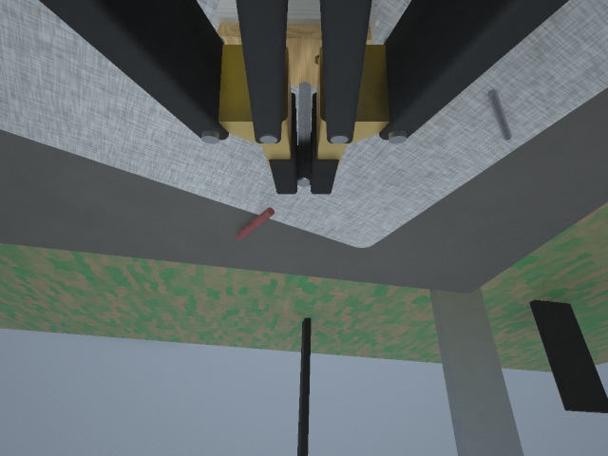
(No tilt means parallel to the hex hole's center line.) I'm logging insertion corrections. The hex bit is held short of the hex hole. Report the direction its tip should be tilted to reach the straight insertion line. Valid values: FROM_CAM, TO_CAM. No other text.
FROM_CAM

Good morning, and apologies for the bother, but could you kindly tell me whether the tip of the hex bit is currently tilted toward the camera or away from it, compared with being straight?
Toward

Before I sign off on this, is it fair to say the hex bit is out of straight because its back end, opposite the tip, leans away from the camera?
Yes

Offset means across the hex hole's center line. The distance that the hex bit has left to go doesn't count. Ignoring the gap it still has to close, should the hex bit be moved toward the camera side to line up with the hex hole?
No

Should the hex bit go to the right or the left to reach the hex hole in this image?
The right

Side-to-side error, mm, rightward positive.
-7.0 mm
